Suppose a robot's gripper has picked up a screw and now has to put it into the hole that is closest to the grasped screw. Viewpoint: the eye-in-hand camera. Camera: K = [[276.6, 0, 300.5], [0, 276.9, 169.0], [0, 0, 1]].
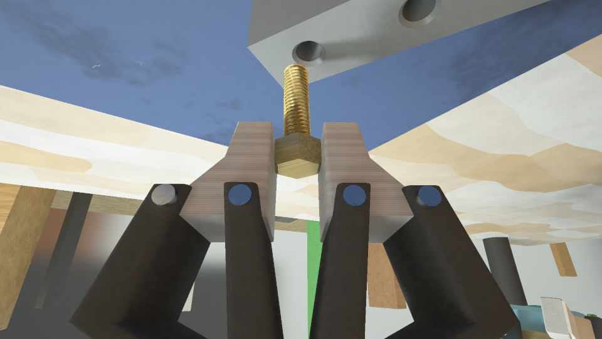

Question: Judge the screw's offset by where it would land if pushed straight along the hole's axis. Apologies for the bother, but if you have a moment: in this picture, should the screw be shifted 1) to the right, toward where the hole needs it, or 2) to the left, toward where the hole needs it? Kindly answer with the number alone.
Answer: 1
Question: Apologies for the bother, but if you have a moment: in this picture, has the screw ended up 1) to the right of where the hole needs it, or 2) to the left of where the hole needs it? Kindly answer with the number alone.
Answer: 2
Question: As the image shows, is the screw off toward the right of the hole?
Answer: No
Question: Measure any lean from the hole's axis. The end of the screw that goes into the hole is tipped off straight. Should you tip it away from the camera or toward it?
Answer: toward
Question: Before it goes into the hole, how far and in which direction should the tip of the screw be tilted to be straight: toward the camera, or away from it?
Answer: 3° toward the camera
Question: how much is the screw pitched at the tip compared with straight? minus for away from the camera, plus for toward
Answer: -3°
